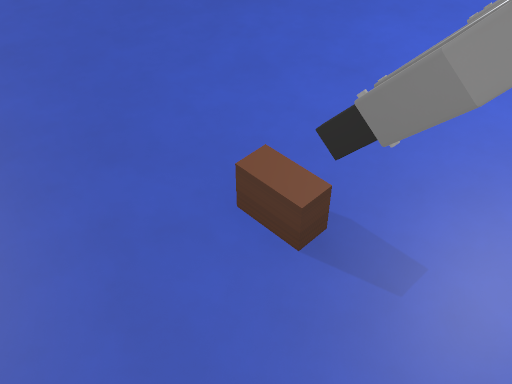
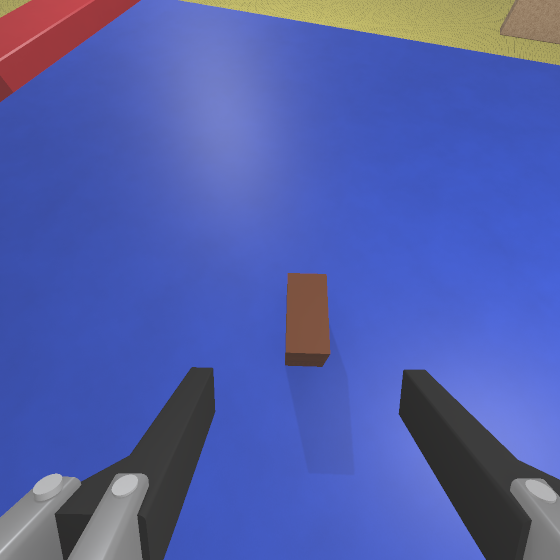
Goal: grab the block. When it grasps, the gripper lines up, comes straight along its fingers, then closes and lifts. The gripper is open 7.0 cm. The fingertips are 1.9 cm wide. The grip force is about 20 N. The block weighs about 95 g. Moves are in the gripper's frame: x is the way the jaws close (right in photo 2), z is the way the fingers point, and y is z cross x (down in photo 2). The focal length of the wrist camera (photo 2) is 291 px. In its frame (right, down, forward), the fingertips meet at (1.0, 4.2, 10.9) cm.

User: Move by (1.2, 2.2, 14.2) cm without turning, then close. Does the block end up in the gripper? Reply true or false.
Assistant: true

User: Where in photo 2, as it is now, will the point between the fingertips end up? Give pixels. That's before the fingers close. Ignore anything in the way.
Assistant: (306, 319)

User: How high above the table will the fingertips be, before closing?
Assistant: 2.4 cm

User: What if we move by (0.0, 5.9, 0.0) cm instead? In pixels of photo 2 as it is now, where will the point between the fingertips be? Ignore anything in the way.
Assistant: (303, 517)

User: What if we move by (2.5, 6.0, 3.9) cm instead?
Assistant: (343, 448)

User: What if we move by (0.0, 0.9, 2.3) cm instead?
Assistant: (302, 380)

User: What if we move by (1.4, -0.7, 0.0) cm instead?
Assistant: (344, 374)
